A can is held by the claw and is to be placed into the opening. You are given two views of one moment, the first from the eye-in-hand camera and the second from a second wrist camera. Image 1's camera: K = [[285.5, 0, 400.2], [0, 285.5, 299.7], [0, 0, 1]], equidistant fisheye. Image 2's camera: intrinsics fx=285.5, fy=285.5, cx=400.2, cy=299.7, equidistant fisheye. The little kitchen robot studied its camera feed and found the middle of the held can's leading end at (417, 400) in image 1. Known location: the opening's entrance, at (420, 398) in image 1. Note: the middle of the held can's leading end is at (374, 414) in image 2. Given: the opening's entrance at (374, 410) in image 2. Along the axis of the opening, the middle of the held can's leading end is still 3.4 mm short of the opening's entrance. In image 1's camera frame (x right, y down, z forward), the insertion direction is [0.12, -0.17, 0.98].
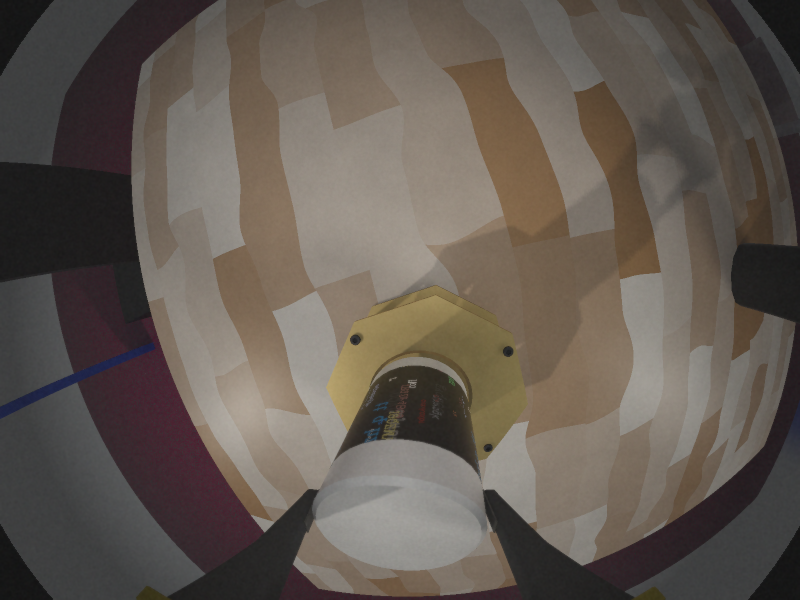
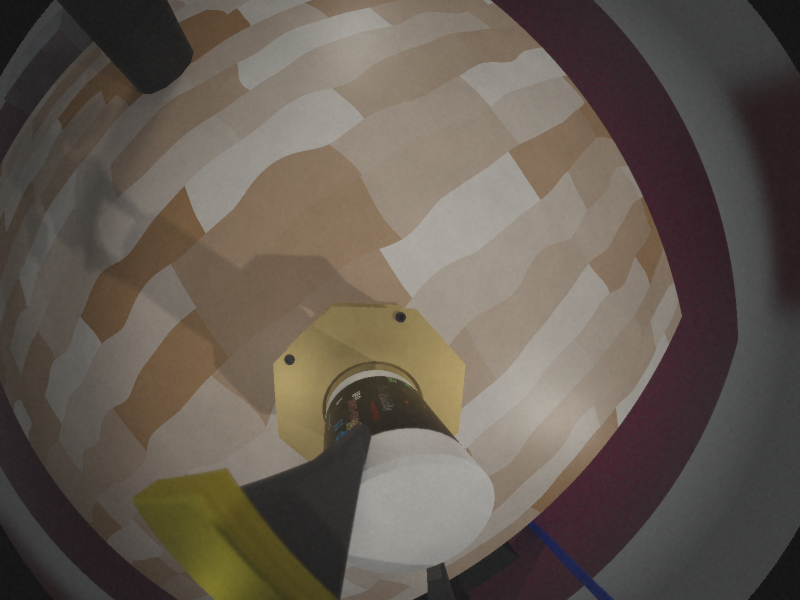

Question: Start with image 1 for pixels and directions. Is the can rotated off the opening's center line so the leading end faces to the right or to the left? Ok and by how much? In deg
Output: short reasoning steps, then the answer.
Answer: Leading end at (417, 400)
50 mm back along its center line: (409, 455)
If it were straight, that would be at (409, 454)
The difference has a component of 0.2 px to the right
At about 2.29 px/mm, that's 0.2 / 2.29 = 0.1 mm
Its tail end leans asin(0.1 / 50) = 0° that way
Answer: 0 deg
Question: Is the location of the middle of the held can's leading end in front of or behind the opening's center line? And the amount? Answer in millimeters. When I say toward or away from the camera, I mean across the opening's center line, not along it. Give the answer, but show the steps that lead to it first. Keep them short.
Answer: Image 1: leading end at (417, 400), opening at (420, 398)
Image 2: leading end at (374, 414), opening at (374, 410)
Let g be the gap along the axis, d the offset away from image 1's camera, and s the offset to the right in image 1
s ≈ -1.2 mm
In image 1 it looks 1.1 mm out along the axis: 0.49 g + 0.87 d + 0.01 s = 1.1
In image 2 it looks -0.6 mm across the axis (right is positive): 1.0 d - 0.07 s = -0.6
Solving: g = 3.5 mm, d = -0.7 mm
Answer: in front, 0.7 mm
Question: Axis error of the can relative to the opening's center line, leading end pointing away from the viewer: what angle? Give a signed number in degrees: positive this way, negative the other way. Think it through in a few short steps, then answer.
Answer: Leading end at (417, 400)
50 mm back along its center line: (409, 455)
If it were straight, that would be at (409, 454)
The difference has a component of 0.6 px away from the viewer
At about 1.65 px/mm, that's 0.6 / 1.65 = 0.4 mm
Its tail end leans asin(0.4 / 50) = 0° that way
Answer: 0
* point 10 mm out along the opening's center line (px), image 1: (419, 407)
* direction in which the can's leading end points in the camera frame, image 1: [0.12, -0.17, 0.98]
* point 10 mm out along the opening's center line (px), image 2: (376, 417)
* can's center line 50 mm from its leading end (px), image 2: (389, 459)
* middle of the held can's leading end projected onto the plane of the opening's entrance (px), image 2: (373, 412)
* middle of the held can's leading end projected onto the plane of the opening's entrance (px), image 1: (418, 397)
